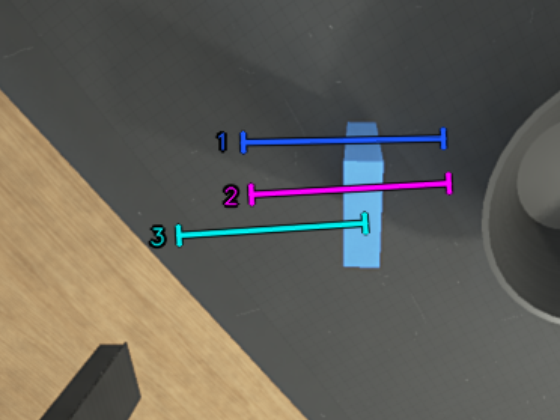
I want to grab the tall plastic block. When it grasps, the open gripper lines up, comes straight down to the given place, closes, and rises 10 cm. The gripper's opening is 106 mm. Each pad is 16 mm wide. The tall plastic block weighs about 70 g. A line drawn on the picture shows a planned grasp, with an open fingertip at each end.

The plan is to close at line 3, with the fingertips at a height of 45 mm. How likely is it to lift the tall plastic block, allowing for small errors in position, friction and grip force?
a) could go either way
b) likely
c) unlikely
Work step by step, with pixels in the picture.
Open fingertips: (178, 235) and (365, 223)
Way in: a finger hits the tall plastic block at (367, 266).
Answer: c
